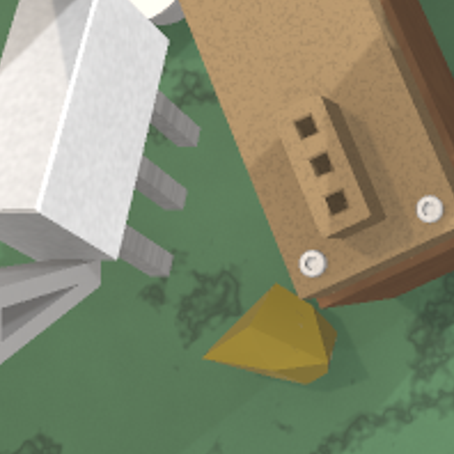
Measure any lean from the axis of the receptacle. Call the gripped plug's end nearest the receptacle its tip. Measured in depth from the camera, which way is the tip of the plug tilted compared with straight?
Toward the camera
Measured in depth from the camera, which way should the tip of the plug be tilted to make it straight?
Away from the camera
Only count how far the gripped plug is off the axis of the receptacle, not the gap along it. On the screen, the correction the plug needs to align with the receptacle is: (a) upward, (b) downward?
(a) upward
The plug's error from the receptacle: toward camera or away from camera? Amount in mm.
Toward camera, 10 mm.
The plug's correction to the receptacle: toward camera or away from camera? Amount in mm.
Away from camera, 10 mm.
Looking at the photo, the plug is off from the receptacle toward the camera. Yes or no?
Yes
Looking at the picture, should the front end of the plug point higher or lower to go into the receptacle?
higher
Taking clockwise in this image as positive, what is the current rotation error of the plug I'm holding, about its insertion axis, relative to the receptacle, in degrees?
+25°
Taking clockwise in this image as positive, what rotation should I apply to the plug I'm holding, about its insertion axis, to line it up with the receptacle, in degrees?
-25°
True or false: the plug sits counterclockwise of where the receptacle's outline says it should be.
False.
